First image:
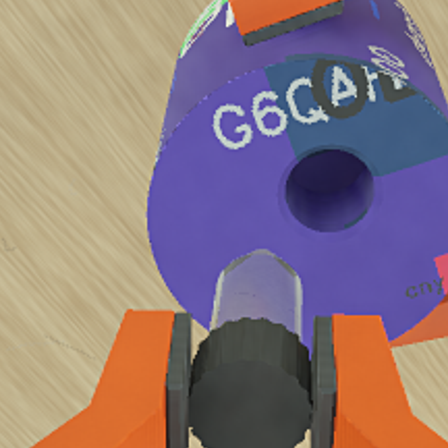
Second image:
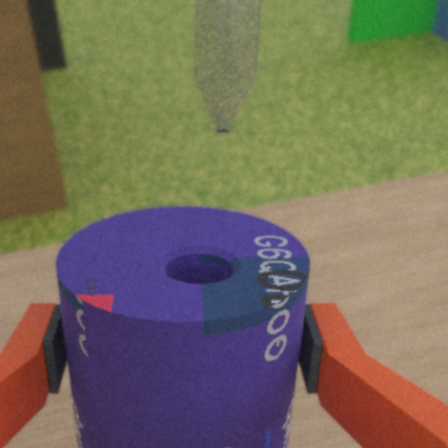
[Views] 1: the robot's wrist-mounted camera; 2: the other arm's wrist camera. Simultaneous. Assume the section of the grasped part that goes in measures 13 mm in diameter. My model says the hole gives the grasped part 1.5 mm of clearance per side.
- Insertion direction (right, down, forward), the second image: [0.01, 0.84, 0.55]
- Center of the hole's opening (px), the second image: (199, 263)
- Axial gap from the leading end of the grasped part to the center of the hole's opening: 27.0 mm
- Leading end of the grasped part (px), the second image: (222, 131)
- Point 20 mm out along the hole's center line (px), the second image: (201, 179)
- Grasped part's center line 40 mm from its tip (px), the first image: (250, 395)
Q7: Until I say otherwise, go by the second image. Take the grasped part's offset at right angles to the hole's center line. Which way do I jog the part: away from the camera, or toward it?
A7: toward
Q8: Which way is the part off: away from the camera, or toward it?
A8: away
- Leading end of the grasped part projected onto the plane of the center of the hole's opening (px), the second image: (218, 243)
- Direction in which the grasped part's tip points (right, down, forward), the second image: [0.00, 0.85, 0.52]
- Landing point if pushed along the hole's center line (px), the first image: (263, 189)
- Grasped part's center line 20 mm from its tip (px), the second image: (227, 31)
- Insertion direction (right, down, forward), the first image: [0.03, -0.55, 0.84]
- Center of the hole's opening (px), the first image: (330, 194)
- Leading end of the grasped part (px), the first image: (262, 257)
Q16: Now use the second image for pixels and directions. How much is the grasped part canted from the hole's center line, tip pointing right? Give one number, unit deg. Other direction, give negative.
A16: 0
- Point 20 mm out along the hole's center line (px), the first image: (335, 244)
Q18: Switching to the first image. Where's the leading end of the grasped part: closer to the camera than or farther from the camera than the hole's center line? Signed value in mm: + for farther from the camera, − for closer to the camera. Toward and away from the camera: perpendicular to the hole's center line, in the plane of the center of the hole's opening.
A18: -1.7
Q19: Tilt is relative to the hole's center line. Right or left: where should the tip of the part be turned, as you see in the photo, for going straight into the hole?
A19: left
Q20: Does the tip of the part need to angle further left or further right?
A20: Further left
